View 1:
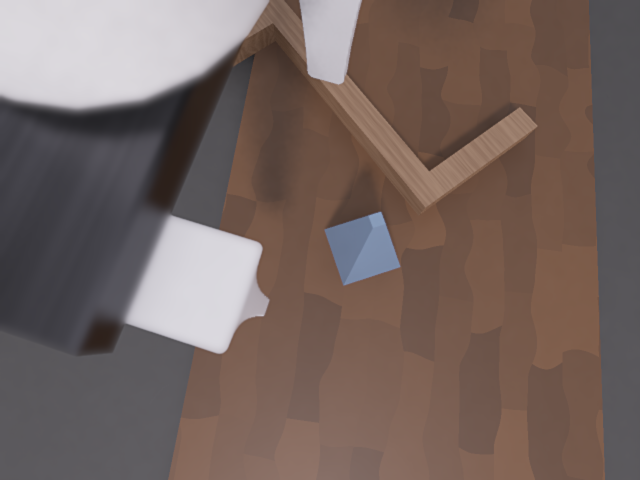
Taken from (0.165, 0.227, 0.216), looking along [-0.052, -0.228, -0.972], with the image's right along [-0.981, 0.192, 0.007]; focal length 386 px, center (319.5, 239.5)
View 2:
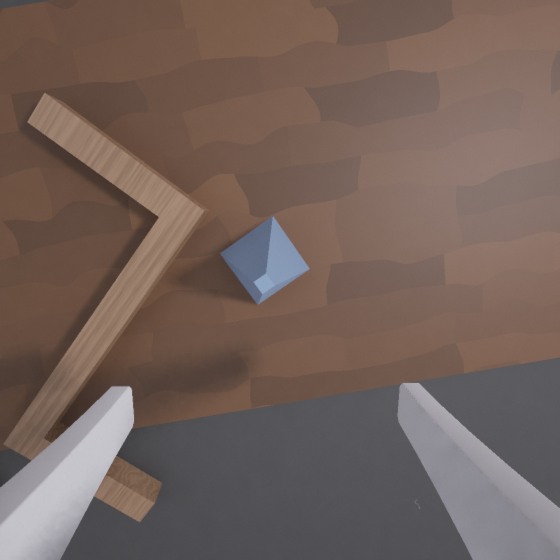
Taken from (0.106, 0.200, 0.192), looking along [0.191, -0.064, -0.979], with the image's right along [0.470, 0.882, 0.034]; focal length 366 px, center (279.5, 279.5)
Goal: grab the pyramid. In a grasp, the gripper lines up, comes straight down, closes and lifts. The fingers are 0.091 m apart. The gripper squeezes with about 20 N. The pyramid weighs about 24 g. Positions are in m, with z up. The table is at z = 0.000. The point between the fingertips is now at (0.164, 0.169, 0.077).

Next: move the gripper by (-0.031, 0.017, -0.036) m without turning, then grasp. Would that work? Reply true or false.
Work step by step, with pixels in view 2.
Open fingertips: (159, 280) and (376, 280)
Their height above the table: 0.041 m
Way in: clear.
The fingers overlap it by 0.015 m from their tips.
Width at the pads: 0.018 m
Once gripped, the pads press on it about 20° from head-on.
Weight: about 24 g
Center of mass: (264, 266), 0.001 m horizontally from the middle of where it's gripped
The pads can hold that.
Answer: true

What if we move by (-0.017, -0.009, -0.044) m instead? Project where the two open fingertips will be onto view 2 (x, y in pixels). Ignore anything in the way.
(130, 331) and (332, 330)

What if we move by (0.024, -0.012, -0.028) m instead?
(162, 426) and (374, 423)

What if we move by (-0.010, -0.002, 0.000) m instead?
(111, 382) and (381, 379)

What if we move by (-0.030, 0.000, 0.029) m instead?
(24, 368) and (389, 365)

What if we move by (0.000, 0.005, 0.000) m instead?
(144, 398) and (410, 395)

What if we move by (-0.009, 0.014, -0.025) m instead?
(174, 338) and (400, 336)
